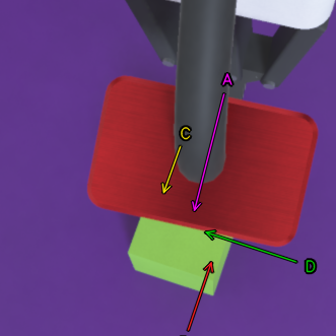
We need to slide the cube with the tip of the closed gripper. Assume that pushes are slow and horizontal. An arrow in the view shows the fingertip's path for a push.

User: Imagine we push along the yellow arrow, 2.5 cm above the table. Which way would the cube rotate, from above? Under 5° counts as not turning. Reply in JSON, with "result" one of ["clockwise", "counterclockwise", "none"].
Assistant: {"result": "counterclockwise"}
